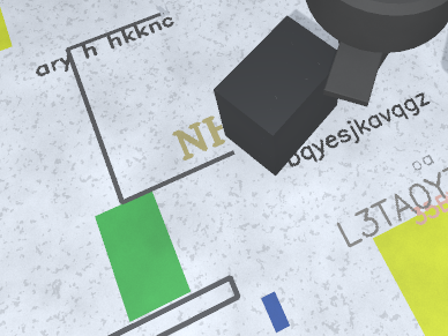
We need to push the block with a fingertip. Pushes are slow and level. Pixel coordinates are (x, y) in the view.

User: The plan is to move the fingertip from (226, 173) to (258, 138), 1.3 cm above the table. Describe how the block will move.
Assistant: It slides along with almost no turn.
